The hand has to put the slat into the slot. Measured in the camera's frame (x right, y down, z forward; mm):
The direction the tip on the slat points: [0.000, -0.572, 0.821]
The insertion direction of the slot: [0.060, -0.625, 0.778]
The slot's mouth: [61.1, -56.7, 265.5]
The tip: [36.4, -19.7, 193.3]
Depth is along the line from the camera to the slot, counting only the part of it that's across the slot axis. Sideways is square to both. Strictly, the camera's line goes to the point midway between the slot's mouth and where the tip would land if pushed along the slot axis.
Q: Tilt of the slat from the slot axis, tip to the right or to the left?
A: Left
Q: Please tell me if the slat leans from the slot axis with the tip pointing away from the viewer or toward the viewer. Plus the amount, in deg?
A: 3° away
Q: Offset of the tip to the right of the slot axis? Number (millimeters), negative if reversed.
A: -13.9
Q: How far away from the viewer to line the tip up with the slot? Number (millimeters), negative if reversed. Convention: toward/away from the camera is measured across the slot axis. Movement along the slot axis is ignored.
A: 21.6
